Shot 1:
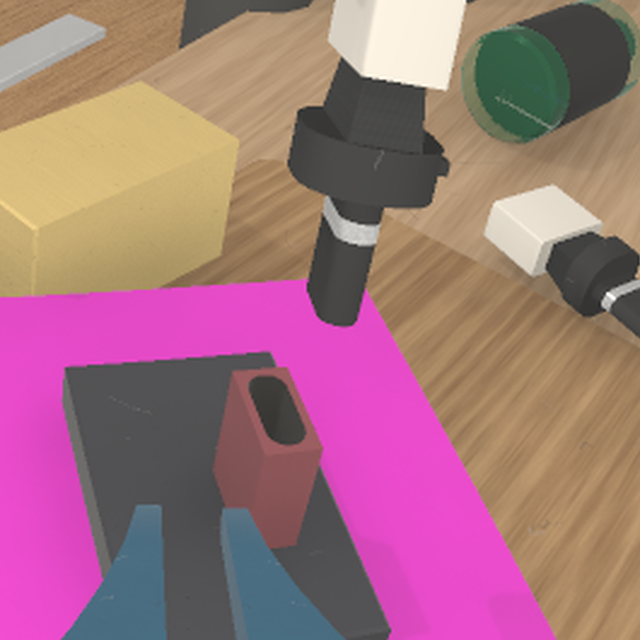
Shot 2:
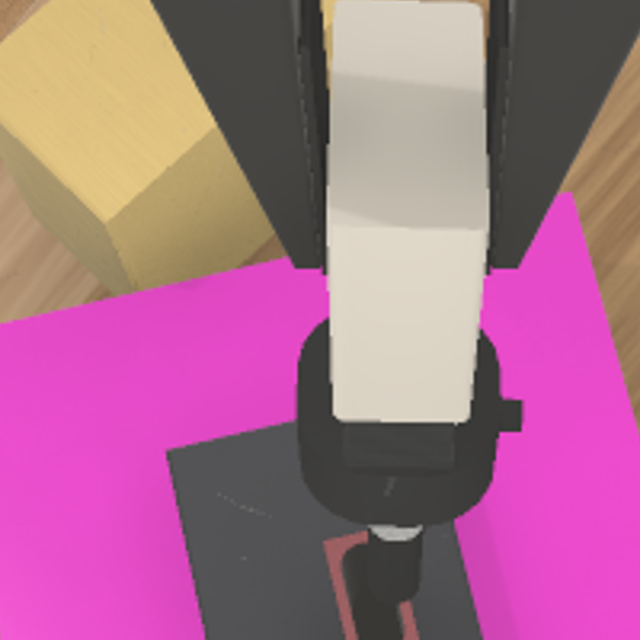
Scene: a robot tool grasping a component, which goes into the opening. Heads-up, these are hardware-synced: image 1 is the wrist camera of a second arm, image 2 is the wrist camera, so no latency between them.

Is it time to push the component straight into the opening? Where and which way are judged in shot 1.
No. Swing the component's back end 17° toward the camera, pivoting on its tip. Twist it 13° counterclockwise, as seen from its back end. Move the component 5.2 mm left and 1.0 mm away from the camera. Then slide it straight in.
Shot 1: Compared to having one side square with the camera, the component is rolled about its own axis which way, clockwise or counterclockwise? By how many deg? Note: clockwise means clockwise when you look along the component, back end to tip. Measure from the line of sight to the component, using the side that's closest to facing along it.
Counterclockwise, 15°
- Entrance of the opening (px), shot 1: (276, 409)
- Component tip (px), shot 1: (330, 305)
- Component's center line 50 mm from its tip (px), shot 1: (390, 28)
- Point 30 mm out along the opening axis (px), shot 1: (304, 288)
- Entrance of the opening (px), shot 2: (372, 598)
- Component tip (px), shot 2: (394, 551)
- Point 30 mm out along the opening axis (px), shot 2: (359, 532)
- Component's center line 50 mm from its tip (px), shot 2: (403, 268)
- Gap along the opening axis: 28.3 mm
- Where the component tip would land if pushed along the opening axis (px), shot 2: (401, 611)
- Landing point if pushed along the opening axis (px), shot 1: (301, 418)
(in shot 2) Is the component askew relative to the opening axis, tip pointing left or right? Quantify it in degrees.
Left, 6°
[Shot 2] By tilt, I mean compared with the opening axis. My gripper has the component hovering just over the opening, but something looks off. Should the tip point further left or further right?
Further right.
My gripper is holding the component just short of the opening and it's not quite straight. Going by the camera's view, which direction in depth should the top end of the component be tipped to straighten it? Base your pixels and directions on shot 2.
Toward the camera
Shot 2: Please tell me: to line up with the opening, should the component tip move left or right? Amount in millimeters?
Left, 4.4 mm
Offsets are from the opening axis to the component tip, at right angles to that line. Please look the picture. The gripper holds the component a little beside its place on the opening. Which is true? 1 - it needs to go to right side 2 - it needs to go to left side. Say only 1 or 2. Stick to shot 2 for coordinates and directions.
2
